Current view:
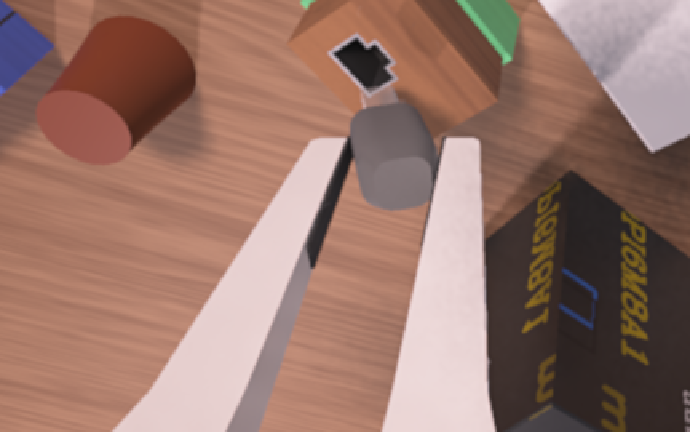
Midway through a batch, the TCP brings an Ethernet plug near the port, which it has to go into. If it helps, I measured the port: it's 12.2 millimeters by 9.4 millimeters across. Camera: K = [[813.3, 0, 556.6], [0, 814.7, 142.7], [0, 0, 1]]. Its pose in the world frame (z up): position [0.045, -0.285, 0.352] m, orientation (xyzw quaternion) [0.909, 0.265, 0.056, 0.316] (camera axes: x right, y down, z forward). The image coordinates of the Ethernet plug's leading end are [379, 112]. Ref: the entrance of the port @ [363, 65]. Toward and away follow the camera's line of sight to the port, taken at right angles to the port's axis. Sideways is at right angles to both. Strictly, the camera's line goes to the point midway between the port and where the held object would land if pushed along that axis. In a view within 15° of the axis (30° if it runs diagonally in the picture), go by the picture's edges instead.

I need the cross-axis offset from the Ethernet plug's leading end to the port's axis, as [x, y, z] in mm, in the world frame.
[-7.0, 3.3, 0.0]

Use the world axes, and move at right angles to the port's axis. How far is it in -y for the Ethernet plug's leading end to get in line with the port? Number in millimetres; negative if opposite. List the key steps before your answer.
Move right ≈ -6.5 mm, along [0.99, 0.13, -0.04]
Move away from the camera ≈ -4.2 mm, along [0.13, -0.99, 0.07]
y: -6.5 × 0.13 + -4.2 × -0.99 = 3.3 mm
=> -3.3

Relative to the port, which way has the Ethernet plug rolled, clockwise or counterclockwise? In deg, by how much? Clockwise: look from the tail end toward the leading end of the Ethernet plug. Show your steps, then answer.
Across its leading end, its midline runs from [358, 115] to [400, 110]
Matched to the port, that would run from [363, 126] to [395, 99]
So it's rolled about 34° clockwise
=> clockwise, 34 degrees

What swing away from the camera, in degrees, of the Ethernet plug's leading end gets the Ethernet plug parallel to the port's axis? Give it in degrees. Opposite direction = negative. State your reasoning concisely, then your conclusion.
Leading end at [379, 112]
30 mm back along its center line: [397, 165]
If it were straight, that would be at [350, 201]
The difference has a component of 41.8 px towards the camera
At about 4.29 px/mm, that's 41.8 / 4.29 = 9.7 mm
Its tail end leans asin(9.7 / 30) = 19° that way, so its leading end points away from the camera
=> -19

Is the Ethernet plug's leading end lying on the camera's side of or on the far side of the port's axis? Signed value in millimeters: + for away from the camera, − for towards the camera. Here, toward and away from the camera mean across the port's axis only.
4.2

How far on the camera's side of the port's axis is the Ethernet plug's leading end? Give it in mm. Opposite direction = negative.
-4.2

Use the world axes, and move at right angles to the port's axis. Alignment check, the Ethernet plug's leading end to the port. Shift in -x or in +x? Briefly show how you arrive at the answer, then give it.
Move right ≈ -6.5 mm, along [0.99, 0.13, -0.04]
Move away from the camera ≈ -4.2 mm, along [0.13, -0.99, 0.07]
x: -6.5 × 0.99 + -4.2 × 0.13 = -7.0 mm
=> -x

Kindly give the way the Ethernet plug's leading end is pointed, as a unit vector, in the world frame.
[-0.17, -0.41, -0.89]

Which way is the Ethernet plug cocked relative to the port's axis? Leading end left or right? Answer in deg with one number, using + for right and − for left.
-11

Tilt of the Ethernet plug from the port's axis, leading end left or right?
left
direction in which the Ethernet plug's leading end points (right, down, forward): [-0.30, -0.35, 0.89]
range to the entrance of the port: 18.3 cm
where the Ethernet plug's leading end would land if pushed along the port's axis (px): [386, 91]
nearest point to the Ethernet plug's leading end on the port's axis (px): [355, 86]
